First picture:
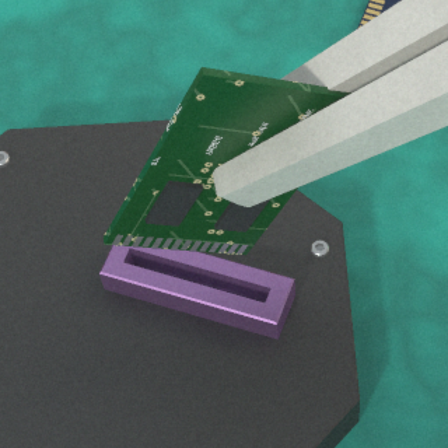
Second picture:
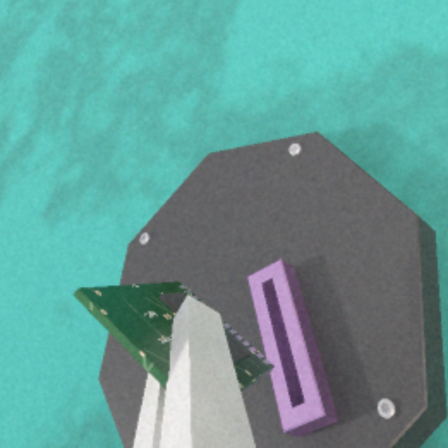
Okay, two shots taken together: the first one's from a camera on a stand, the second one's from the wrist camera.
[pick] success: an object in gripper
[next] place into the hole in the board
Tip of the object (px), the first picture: [176, 247]
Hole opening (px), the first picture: [196, 275]
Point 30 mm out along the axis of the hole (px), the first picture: [180, 194]
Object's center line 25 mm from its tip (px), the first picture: [225, 175]
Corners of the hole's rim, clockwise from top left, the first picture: [129, 248], [271, 288], [265, 303], [123, 262]
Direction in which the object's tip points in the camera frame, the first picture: [-0.47, 0.41, 0.78]
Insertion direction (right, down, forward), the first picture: [-0.02, 0.41, 0.91]
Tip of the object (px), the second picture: [223, 324]
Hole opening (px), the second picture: [281, 338]
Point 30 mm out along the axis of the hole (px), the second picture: [211, 303]
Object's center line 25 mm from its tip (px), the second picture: [187, 334]
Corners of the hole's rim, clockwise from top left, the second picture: [261, 283], [272, 277], [305, 402], [292, 408]
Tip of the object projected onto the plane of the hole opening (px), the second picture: [265, 344]
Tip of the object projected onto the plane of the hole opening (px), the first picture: [187, 293]
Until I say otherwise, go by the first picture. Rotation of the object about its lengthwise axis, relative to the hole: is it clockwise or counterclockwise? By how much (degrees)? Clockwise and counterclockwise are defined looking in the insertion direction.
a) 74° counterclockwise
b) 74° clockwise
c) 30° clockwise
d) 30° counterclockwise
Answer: d
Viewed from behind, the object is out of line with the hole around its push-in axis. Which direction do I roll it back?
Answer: Clockwise
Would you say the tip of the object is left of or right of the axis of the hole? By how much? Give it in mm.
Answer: 2.8 mm left
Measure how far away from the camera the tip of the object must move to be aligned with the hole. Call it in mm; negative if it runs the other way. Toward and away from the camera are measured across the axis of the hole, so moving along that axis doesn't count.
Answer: 4.0
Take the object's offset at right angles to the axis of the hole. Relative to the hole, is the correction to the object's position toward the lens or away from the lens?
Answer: Away from the lens
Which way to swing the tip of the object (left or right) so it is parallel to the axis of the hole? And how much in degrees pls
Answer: 27° right
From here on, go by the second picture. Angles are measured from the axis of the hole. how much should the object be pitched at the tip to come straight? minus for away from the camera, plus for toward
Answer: +25°
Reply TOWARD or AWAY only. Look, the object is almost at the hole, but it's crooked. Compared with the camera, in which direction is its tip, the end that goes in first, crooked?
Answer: AWAY
